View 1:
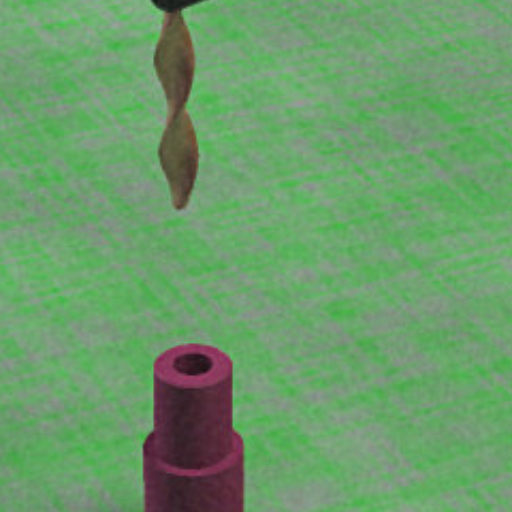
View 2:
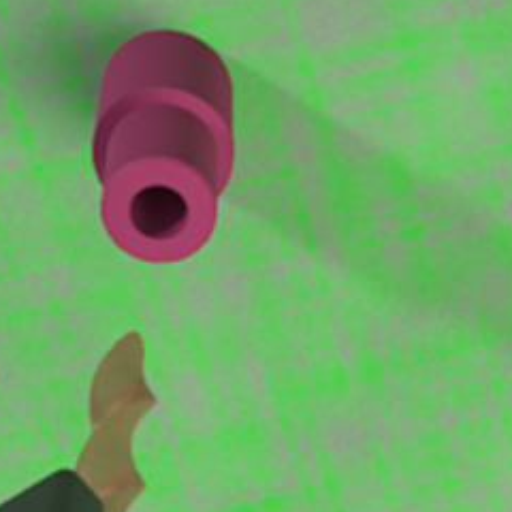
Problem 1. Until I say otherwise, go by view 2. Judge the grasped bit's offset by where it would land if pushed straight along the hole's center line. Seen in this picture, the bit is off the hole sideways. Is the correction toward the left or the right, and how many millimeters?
Toward the right, 1.9 mm
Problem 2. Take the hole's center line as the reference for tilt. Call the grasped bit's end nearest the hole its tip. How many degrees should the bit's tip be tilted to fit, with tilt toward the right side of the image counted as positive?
-2°
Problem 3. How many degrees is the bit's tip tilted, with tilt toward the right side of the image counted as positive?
2°
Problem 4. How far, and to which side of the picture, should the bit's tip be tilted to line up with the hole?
2° to the left
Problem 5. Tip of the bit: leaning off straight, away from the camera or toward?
Away
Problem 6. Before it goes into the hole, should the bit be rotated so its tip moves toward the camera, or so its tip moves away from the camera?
It should be rotated so its tip moves toward the camera.
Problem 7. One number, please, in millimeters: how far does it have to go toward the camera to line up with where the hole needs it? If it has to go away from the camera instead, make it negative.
+1.6 mm
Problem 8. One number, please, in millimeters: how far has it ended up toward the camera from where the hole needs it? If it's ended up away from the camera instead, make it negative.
-1.6 mm
